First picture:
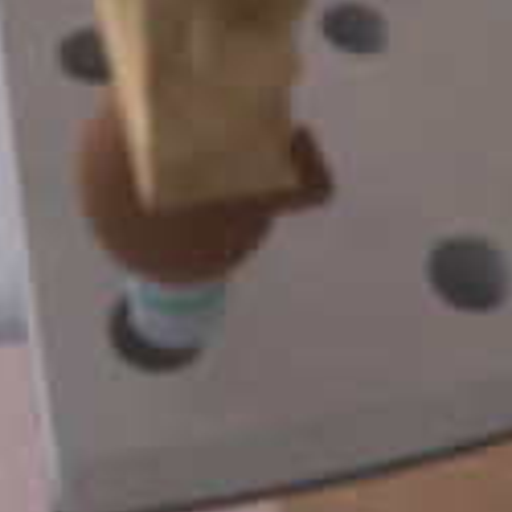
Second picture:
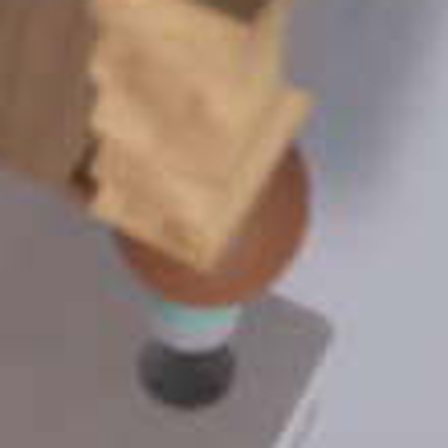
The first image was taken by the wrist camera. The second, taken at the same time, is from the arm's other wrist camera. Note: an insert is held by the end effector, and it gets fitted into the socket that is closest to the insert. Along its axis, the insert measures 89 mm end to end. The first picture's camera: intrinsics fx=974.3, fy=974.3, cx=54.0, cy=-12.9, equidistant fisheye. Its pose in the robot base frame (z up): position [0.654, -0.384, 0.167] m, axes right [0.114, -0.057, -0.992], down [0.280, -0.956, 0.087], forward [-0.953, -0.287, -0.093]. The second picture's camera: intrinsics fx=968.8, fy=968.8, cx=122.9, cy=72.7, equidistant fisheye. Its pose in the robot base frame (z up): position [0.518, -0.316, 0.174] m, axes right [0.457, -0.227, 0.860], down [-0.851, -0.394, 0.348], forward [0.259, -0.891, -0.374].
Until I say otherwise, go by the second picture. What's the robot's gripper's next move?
Swing the insert's back end 2° left and 5° farther from the camera, pivoting on its tip. Move the insert 4 mm closer to the camera. Then slide it straight in.
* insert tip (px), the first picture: (178, 309)
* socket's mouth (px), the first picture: (158, 328)
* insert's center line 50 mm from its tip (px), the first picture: (181, 84)
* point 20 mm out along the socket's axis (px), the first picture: (168, 266)
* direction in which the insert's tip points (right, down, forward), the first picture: [0.09, 0.78, 0.62]
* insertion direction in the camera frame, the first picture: [0.00, 0.75, 0.66]
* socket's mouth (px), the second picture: (187, 366)
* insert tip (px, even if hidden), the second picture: (191, 312)
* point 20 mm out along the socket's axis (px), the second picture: (192, 307)
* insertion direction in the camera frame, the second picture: [0.02, 0.71, 0.70]
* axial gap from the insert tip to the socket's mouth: 12 mm
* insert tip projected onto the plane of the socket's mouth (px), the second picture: (188, 347)
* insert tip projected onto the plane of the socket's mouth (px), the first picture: (171, 345)
